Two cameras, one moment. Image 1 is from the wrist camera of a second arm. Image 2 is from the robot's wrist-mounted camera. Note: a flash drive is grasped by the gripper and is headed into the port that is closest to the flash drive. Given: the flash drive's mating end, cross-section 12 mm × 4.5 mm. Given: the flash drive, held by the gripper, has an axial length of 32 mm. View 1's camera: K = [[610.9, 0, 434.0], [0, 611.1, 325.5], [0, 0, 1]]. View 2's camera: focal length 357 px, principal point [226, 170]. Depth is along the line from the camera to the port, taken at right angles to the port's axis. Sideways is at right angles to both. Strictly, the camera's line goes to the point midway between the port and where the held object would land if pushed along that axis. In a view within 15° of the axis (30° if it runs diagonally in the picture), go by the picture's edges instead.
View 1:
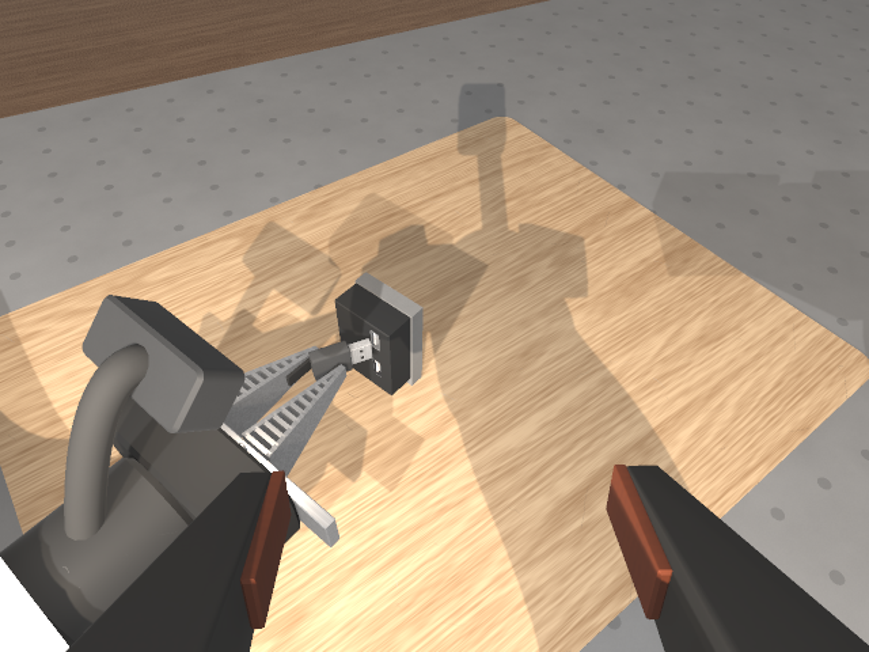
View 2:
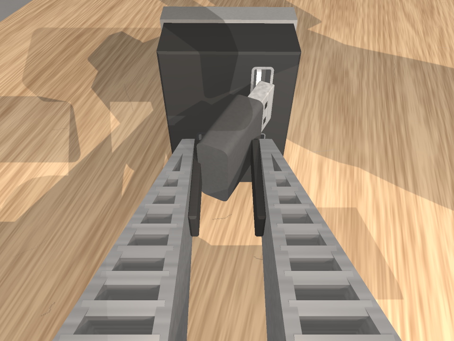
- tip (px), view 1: [370, 348]
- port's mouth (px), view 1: [375, 340]
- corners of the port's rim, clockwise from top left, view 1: [371, 331], [377, 335], [378, 350], [372, 345]
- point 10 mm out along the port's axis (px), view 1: [362, 351]
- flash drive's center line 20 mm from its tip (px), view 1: [334, 359]
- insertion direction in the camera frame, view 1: [0.63, -0.58, 0.52]
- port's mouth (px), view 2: [261, 87]
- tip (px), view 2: [265, 99]
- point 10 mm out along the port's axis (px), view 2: [263, 108]
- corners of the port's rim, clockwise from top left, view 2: [254, 69], [271, 69], [267, 104], [251, 104]
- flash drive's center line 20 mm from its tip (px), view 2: [235, 142]
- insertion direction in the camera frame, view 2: [0.00, -0.74, 0.67]
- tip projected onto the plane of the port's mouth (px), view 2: [264, 90]
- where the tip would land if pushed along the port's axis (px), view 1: [376, 342]
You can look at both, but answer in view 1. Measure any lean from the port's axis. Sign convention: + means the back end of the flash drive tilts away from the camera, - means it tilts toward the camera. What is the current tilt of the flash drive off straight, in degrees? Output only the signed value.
+14
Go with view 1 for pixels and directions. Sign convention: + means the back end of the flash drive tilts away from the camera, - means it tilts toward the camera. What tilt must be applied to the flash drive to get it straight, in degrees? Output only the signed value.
-14
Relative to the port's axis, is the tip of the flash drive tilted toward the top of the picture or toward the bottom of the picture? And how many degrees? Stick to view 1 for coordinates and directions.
down, 23 deg
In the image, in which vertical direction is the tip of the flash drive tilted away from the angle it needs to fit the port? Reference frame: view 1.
Down
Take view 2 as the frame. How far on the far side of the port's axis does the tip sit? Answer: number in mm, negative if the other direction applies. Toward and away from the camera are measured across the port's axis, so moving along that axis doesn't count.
+1.2
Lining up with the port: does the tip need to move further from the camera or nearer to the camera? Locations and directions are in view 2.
nearer
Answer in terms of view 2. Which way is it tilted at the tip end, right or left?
right
